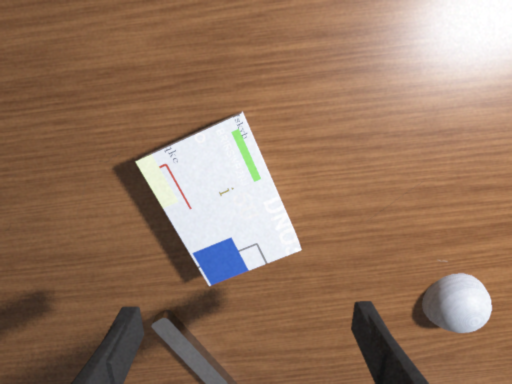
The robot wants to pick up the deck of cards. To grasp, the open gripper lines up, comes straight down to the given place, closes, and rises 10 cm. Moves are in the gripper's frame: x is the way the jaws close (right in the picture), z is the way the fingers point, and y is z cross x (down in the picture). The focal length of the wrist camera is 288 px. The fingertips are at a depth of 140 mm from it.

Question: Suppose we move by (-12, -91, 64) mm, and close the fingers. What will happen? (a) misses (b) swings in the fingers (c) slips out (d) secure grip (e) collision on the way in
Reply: c

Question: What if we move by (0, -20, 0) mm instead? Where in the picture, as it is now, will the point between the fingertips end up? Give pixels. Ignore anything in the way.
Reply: (248, 282)

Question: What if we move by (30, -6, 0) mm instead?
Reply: (310, 307)
